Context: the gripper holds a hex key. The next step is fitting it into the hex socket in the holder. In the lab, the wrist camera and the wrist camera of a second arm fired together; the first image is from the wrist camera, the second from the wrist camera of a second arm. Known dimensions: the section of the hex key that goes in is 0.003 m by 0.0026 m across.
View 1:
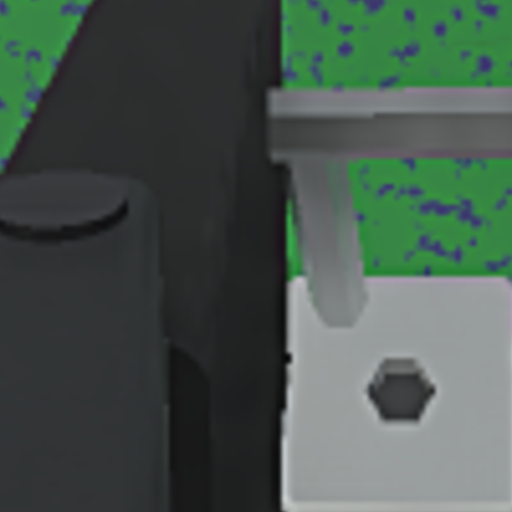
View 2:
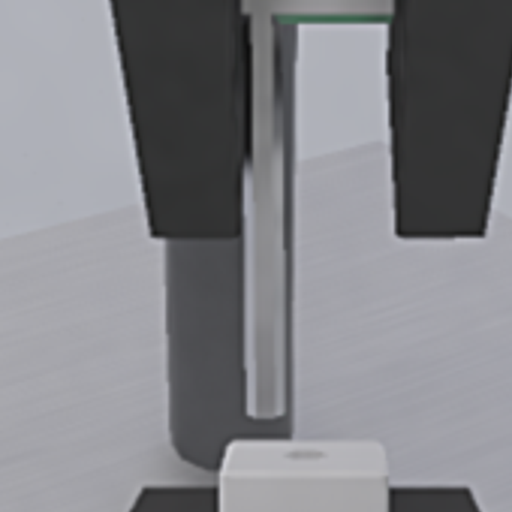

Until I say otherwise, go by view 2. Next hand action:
Shift the hex key 3 mm right and 4 mm towards the camera. Then slide it straight in.
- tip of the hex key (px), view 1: (339, 302)
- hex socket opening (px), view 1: (400, 390)
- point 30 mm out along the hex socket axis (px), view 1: (385, 245)
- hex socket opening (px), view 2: (305, 455)
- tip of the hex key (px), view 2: (265, 414)
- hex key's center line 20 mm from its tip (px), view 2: (263, 160)
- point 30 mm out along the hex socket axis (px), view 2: (304, 61)
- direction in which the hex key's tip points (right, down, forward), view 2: [0.01, 1.00, 0.06]
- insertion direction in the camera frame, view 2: [0.00, 1.00, 0.06]
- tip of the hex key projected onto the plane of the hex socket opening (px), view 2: (266, 444)
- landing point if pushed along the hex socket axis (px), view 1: (341, 312)
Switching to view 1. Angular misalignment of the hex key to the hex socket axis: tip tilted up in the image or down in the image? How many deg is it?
0 degrees
